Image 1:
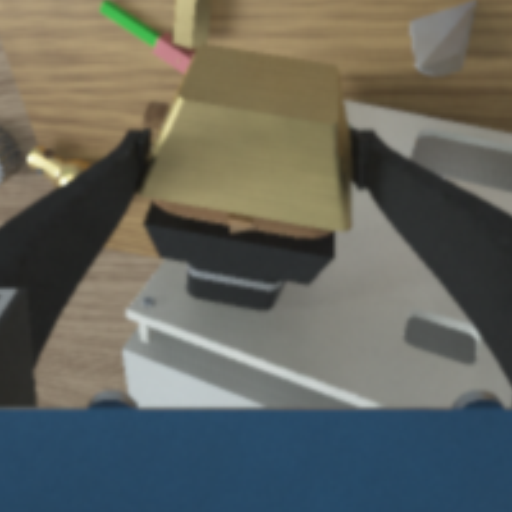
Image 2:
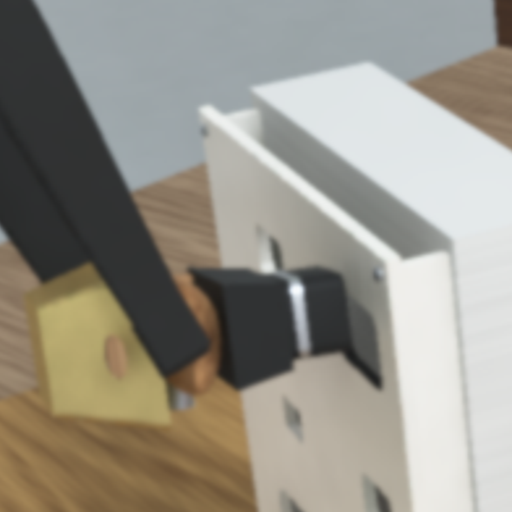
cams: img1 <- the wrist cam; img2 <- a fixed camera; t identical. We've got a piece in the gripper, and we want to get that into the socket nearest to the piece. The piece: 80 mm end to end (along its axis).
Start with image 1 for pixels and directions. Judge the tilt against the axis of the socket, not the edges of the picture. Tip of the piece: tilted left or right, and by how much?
Left by 5°
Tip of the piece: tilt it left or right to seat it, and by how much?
Right by 5°
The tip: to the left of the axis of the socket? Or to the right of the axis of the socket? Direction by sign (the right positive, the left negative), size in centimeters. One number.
-0.34
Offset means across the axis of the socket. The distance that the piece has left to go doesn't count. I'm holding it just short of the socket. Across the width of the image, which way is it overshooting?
To the left.
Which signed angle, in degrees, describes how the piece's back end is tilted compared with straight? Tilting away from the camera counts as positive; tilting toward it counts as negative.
-5°
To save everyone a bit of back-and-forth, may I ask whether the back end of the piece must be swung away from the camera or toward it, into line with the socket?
Away
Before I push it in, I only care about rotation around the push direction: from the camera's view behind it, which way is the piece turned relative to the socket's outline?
Counterclockwise
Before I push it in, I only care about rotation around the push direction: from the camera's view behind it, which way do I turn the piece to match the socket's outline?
Clockwise
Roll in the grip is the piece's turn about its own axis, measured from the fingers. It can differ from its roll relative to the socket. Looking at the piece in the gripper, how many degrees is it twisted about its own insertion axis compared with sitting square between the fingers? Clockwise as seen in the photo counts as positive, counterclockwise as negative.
9°
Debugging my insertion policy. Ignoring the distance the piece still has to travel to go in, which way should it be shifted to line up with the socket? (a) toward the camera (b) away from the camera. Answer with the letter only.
b
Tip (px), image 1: [233, 280]
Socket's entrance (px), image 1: [243, 271]
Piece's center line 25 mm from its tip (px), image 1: [240, 229]
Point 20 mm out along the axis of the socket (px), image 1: [243, 228]
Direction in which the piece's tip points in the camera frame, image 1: [-0.09, 0.79, 0.60]
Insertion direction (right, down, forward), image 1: [0.00, 0.85, 0.52]
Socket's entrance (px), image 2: [357, 336]
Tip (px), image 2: [336, 307]
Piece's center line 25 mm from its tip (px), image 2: [246, 321]
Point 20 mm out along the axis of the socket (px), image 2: [289, 355]
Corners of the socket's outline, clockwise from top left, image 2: [331, 279], [375, 317], [384, 396], [340, 355]
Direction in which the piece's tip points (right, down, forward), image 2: [0.95, -0.17, 0.27]
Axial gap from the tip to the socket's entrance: 0.48 cm
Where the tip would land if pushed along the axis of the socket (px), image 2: [352, 303]
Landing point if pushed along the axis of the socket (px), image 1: [233, 290]
